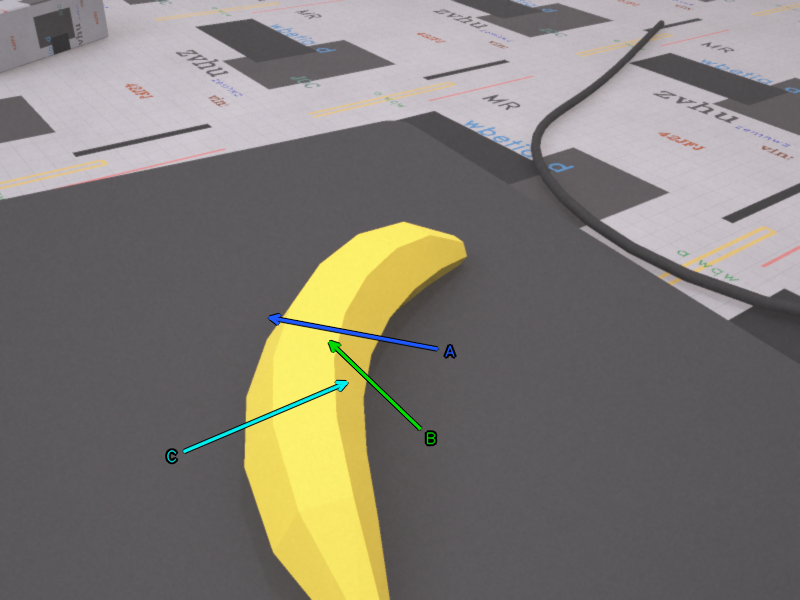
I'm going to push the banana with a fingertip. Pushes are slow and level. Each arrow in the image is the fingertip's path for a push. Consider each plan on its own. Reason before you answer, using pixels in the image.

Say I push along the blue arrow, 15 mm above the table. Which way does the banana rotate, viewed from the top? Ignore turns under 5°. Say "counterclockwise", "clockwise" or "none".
Center of mass: (344, 353)
Path: (436, 348) to (270, 317)
Looking along the push, its line passes 8 mm right of the center of mass.
Pushing on the right turns it counterclockwise.
Answer: counterclockwise

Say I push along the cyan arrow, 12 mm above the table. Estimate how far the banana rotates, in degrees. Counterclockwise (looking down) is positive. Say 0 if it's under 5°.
Center of mass: (344, 353)
Path: (184, 451) to (345, 382)
Looking along the push, its line passes 11 mm right of the center of mass.
Pushing on the right turns it counterclockwise.
Answer: 14
